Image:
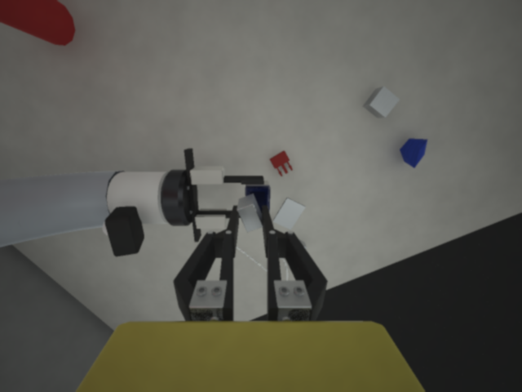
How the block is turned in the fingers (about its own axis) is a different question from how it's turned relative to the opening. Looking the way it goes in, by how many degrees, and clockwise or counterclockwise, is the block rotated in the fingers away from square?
It's rotated 22° counterclockwise away from square.
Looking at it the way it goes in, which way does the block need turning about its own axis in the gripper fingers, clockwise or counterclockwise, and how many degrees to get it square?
22° clockwise
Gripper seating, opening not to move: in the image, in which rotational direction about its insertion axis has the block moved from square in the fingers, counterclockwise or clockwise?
Counterclockwise
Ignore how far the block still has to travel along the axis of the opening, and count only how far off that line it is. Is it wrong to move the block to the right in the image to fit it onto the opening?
No
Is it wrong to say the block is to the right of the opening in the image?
Yes
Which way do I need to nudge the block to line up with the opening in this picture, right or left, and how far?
Right, 9.0 mm
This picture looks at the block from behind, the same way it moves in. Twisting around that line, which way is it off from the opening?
Counterclockwise.
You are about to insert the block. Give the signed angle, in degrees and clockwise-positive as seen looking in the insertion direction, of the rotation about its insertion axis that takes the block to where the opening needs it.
+22°
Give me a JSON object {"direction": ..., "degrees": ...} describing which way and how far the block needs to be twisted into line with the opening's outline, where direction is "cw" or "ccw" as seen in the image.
{"direction": "cw", "degrees": 22}
